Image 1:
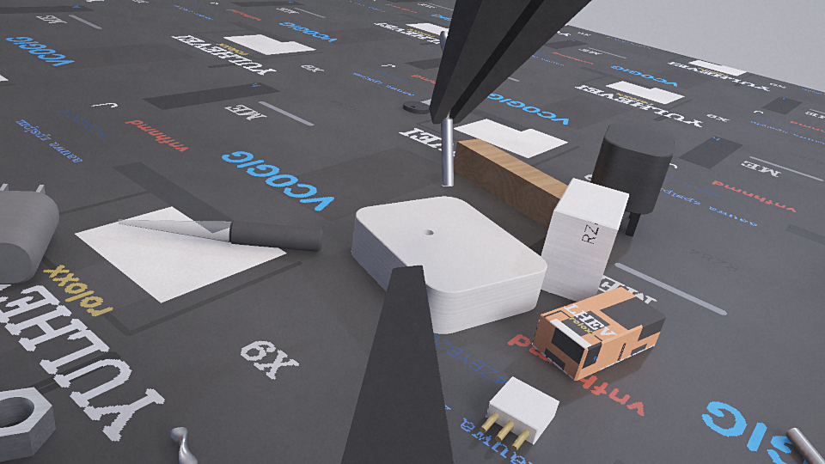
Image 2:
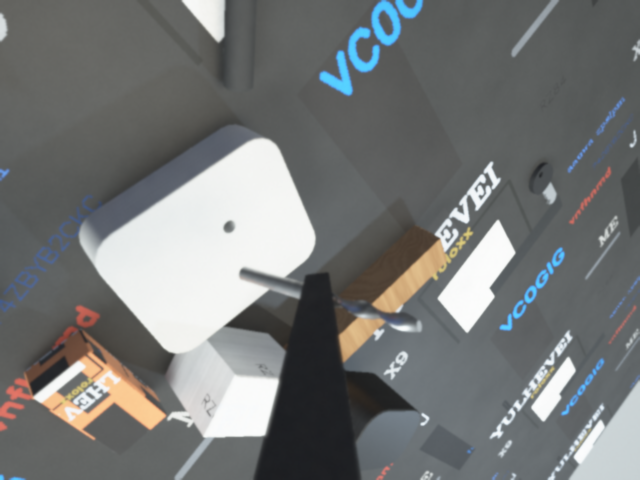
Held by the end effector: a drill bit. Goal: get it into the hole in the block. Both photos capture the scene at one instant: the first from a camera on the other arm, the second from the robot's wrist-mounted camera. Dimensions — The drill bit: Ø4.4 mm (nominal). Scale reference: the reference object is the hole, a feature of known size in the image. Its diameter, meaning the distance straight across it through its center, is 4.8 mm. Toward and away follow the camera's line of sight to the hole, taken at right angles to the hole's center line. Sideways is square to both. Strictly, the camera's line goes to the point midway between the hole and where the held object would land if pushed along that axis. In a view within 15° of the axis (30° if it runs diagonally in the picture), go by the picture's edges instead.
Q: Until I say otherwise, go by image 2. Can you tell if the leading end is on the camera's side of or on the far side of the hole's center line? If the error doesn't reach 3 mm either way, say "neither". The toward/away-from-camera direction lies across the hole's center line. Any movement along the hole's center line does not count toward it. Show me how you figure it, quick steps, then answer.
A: Image 2: leading end at (242, 272), hole at (229, 226)
Image 1: leading end at (447, 186), hole at (427, 232)
Let g be the gap along the axis, d the offset away from image 2's camera, and s the offset downward in image 2
s ≈ 8.1 mm
In image 2 it looks 11.3 mm out along the axis: 0.6 g + 0.8 d - 0.03 s = 11.3
In image 1 it looks 18.2 mm out along the axis: 0.89 g + 0.37 d - 0.27 s = 18.2
Solving: g = 24.6 mm, d = -4.0 mm
Final answer: Camera's side
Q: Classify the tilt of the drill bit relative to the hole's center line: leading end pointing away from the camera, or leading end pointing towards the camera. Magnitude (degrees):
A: Towards, 7 degrees
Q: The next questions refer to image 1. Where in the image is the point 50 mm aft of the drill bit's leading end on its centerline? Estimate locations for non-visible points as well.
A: (445, 46)
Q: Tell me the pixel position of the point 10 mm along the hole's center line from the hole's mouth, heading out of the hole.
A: (431, 210)
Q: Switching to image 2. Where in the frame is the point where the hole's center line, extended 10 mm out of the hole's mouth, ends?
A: (244, 238)
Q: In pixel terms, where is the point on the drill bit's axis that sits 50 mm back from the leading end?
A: (398, 320)
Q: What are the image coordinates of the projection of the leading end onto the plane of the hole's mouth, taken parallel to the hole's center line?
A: (205, 239)
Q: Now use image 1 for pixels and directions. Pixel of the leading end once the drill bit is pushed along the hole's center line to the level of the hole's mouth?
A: (436, 243)
